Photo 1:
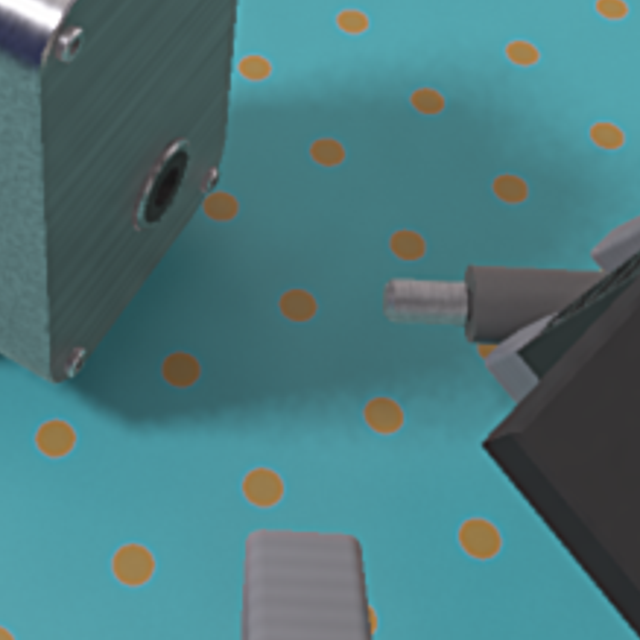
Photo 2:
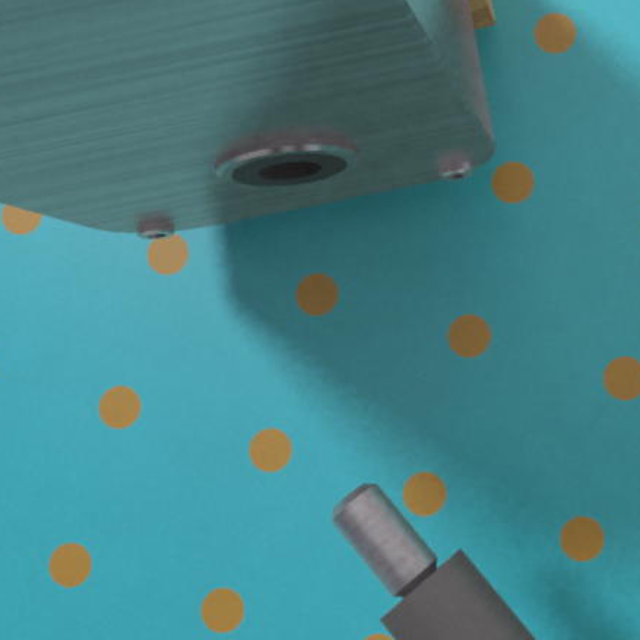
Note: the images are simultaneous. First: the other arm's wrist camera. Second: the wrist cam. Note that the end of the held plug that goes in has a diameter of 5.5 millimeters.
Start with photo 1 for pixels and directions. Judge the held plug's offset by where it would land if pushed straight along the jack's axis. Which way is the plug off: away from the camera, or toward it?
away
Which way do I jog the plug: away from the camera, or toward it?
toward
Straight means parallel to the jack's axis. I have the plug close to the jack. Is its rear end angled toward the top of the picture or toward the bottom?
Top
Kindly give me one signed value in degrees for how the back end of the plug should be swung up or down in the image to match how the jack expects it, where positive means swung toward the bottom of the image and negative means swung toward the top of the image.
+25°
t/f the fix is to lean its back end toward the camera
true
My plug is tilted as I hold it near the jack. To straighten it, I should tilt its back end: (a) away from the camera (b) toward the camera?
b
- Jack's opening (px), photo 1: x=166, y=186
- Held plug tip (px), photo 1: x=385, y=299
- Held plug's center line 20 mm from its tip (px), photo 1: x=538, y=307
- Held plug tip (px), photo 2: x=349, y=496
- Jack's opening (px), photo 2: x=290, y=170
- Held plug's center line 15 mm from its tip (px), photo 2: x=447, y=615
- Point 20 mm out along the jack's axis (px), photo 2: x=321, y=364
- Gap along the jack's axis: 33.2 mm
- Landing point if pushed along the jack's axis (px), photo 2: x=297, y=170
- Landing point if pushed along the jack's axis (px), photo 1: x=168, y=186
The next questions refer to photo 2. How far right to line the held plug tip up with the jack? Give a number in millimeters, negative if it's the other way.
-0.6
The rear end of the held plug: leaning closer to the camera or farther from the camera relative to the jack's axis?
Closer
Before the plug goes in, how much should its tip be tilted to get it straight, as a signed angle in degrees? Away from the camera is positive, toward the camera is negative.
-10°
